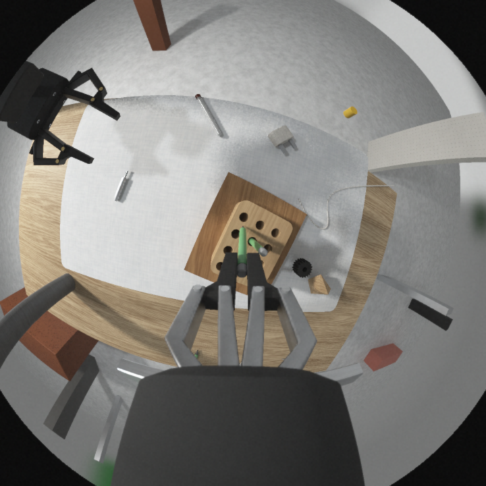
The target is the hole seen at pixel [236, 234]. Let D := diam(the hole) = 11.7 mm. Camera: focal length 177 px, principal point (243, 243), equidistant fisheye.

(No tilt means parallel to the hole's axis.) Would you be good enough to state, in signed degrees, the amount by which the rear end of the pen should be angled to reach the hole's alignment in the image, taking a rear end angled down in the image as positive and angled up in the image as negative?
-14°
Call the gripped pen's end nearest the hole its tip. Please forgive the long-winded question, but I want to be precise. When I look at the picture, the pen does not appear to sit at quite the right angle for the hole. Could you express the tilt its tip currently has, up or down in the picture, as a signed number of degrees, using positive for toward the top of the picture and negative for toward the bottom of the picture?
+14°
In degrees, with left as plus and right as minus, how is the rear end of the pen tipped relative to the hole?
+8°
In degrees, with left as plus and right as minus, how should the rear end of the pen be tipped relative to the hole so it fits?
-8°
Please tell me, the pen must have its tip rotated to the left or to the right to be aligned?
To the left.
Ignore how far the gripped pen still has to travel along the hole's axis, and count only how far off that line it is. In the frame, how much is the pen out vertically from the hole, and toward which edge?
10 mm, toward the top edge
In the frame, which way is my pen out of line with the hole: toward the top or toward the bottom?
top
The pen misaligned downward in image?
No
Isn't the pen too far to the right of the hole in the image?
Yes
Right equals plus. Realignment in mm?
-8 mm
